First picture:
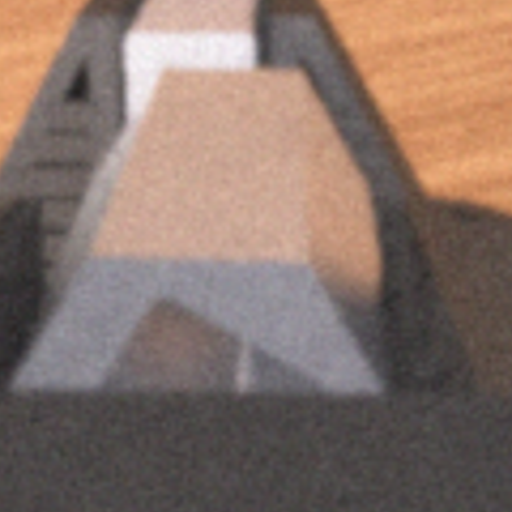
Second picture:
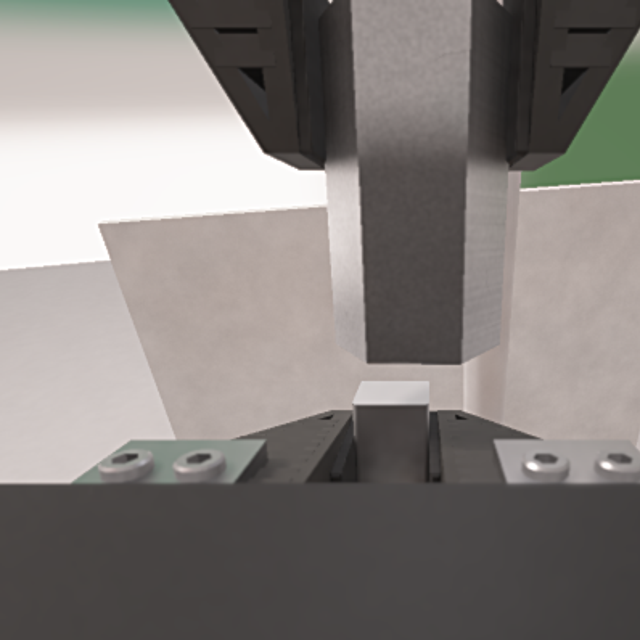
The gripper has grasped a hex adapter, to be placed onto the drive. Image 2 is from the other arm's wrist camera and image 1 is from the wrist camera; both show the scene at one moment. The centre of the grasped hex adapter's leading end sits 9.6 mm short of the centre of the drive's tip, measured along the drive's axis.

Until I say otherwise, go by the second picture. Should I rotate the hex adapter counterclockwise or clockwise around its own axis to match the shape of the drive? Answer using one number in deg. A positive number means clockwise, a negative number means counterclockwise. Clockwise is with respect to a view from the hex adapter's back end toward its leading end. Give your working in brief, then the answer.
Across its leading end, its midline runs from [361, 337] to [482, 355]
Matched to the drive, that would run from [346, 345] to [488, 345]
So it's rolled about 31° clockwise
Answer: -31

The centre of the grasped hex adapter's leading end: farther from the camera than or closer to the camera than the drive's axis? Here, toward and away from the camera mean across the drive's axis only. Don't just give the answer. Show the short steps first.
The second picture: leading end at [417, 345], drive at [393, 391]
The first picture: leading end at [230, 181], drive at [190, 94]
Let g be the gap along the axis, d the offset away from the second picture's camera, and s the offset to the right in the second picture
s ≈ 4.2 mm
In the second picture it looks 7.2 mm out along the axis: 0.95 g + 0.32 d - 0.01 s = 7.2
In the first picture it looks 7.0 mm out along the axis: 0.3 g - 0.91 d - 0.3 s = 7.0
Solving: g = 9.6 mm, d = -5.9 mm
Answer: Closer
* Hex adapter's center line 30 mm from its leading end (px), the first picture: [210, 327]
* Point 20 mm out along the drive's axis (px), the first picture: [172, 160]
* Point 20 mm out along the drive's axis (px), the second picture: [390, 275]
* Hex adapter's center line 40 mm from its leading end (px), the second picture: [415, 48]
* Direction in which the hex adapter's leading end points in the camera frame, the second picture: [0.00, 0.95, 0.31]
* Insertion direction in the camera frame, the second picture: [0.00, 0.95, 0.31]
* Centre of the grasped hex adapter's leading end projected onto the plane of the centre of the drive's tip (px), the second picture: [417, 403]
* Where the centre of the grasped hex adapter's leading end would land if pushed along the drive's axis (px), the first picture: [234, 148]
